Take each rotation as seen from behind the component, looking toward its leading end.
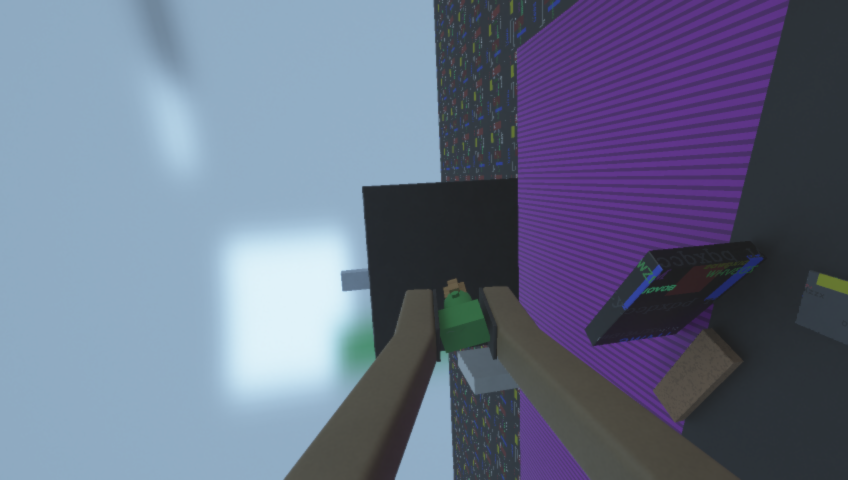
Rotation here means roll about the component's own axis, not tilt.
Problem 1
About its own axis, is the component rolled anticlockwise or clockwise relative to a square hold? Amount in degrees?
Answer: 15.4 deg anticlockwise

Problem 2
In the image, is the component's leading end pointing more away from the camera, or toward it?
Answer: Away
